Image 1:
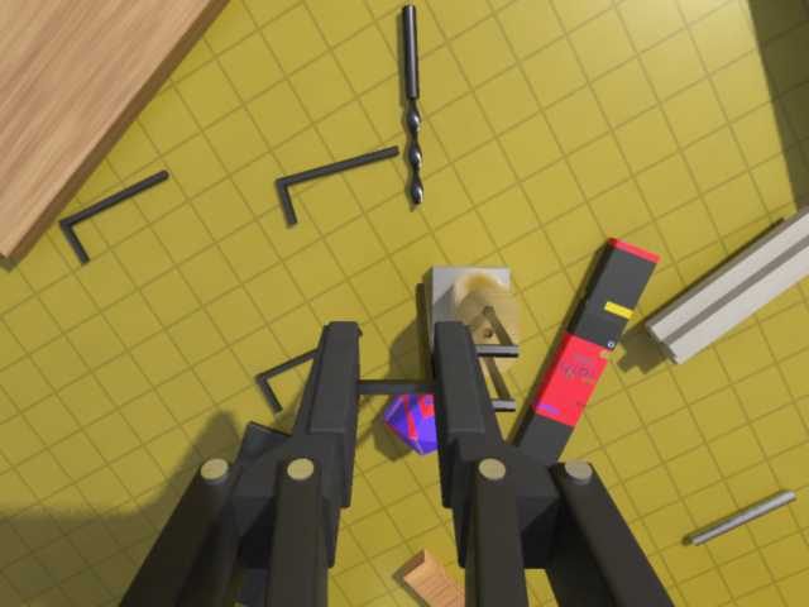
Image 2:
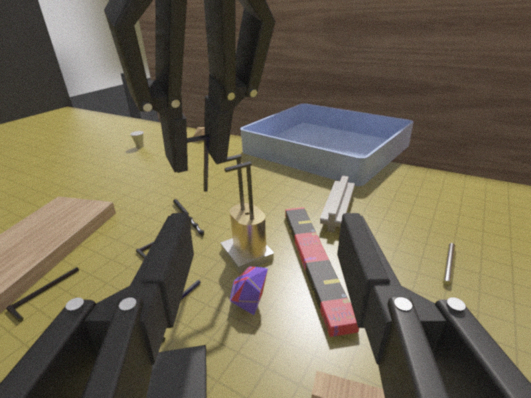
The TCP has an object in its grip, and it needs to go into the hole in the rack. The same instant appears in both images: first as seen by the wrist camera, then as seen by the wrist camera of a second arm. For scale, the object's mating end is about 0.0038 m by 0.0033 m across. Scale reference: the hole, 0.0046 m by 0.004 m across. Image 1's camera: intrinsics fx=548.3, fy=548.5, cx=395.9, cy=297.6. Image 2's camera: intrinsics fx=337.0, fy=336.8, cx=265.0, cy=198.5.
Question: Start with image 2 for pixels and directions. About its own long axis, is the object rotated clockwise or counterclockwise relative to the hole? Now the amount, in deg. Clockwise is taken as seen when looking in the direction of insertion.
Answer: Unclear from this view: probably between 10° clockwise and 20° counterclockwise. I'd look again from closer, or from another side.

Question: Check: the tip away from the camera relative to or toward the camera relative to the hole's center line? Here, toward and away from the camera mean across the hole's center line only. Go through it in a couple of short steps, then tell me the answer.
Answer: Image 2: tip at (205, 190), hole at (247, 213)
Image 1: tip at (420, 287), hole at (487, 333)
Let g be the gap along the axis, d the offset away from image 2's camera, and s the offset to the right in image 2
s ≈ -30.5 mm
In image 2 it looks 20.6 mm out along the axis: 0.84 g + 0.53 d + 0.04 s = 20.6
In image 1 it looks -22.3 mm out along the axis: 0.3 g - 0.64 d + 0.7 s = -22.3
Solving: g = 19.3 mm, d = 10.5 mm
Answer: away

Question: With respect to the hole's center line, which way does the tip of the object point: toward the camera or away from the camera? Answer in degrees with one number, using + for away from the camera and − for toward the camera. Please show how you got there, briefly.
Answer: If it were straight, the object would be seen about 62° from end-on
It's seen about 46° from end-on
Its rear end leans 62 - 46 = 16° toward the camera, so its tip points away from the camera
Answer: 16
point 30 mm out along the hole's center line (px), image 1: (500, 359)
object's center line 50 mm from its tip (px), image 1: (428, 385)
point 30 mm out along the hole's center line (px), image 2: (244, 180)
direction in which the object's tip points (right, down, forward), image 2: [-0.14, 0.71, 0.69]
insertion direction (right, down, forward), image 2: [0.04, 0.86, 0.50]
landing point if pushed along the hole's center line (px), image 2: (208, 211)
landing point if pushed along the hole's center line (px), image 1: (420, 276)
